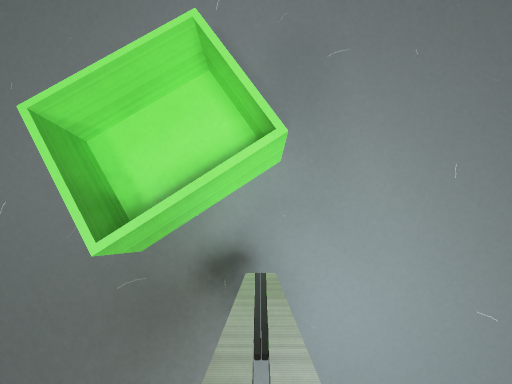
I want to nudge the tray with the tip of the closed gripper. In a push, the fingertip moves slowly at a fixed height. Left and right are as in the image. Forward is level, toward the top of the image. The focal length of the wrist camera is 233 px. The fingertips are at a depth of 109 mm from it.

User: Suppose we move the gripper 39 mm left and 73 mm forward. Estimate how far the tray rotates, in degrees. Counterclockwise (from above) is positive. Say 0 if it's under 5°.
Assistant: 8

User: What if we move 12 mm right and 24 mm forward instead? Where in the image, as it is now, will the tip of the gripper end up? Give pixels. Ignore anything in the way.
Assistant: [285, 224]

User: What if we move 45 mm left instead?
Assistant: [166, 275]

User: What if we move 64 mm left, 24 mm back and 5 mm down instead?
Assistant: [124, 328]

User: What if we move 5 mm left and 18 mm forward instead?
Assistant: [250, 236]
